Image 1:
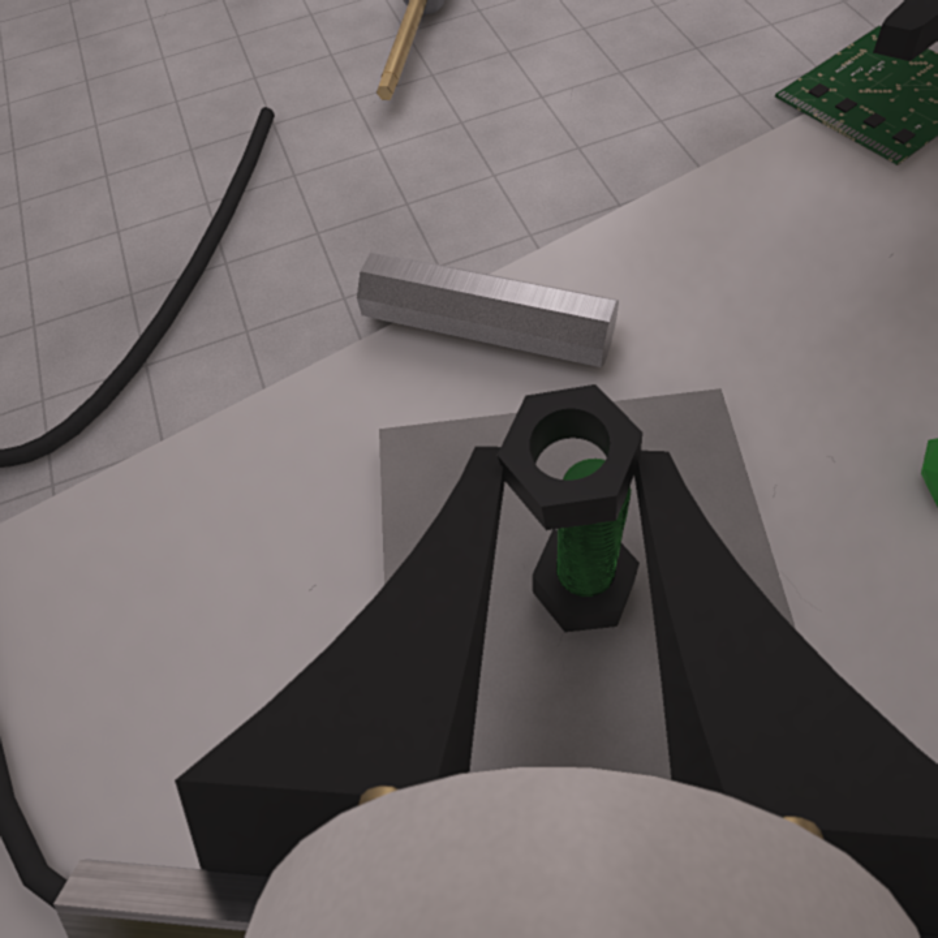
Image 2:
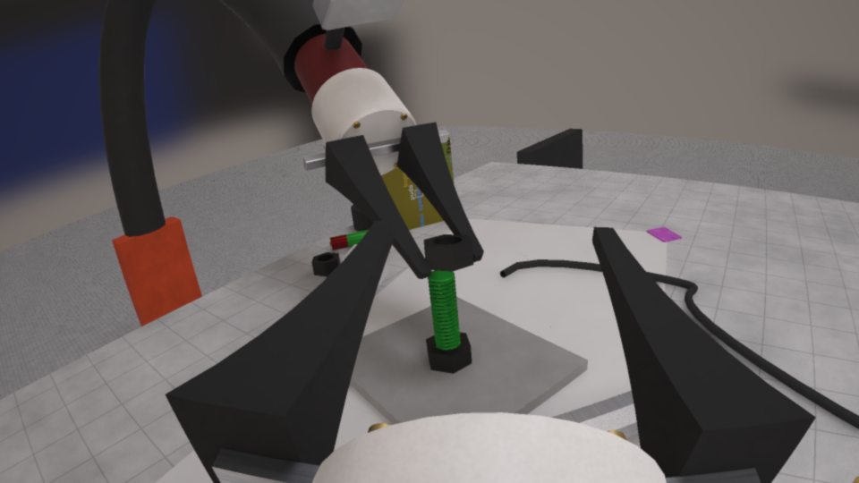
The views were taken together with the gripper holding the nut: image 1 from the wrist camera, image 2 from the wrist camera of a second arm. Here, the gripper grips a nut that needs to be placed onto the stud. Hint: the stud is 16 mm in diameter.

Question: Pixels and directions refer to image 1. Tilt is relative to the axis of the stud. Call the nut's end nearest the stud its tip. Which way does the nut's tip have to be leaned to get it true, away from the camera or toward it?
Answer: Toward

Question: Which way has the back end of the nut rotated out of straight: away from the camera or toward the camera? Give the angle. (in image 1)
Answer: Toward the camera, 5.4°

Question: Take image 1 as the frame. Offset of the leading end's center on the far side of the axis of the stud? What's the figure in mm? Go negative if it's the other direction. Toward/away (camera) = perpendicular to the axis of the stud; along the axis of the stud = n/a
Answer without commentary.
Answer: 0

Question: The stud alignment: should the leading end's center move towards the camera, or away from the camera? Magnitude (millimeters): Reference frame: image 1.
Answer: 0 mm

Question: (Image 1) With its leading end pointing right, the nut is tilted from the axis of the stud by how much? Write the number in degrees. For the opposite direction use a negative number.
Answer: 3.6

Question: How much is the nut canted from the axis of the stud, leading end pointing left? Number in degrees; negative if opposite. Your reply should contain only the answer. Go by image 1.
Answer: -3.6

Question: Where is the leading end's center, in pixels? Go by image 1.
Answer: (572, 471)

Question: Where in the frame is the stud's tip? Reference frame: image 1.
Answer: (595, 486)

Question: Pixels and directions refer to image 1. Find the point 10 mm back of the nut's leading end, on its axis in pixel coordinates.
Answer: (570, 451)

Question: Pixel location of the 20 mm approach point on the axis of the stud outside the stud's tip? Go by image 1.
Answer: (601, 438)

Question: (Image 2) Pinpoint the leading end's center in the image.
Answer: (449, 263)

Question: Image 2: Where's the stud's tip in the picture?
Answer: (441, 274)

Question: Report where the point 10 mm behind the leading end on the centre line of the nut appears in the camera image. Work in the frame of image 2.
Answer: (447, 246)

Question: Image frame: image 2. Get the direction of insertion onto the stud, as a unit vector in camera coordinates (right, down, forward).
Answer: [0.10, 0.93, 0.36]

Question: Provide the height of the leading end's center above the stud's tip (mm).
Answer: 5 mm

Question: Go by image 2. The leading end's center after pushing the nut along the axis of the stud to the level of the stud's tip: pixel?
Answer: (449, 272)

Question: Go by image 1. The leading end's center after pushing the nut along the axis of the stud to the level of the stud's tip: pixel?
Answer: (571, 483)

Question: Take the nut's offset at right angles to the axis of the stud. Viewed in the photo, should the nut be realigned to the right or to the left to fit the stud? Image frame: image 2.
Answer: Left

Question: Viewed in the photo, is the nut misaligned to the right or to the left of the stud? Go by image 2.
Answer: Right
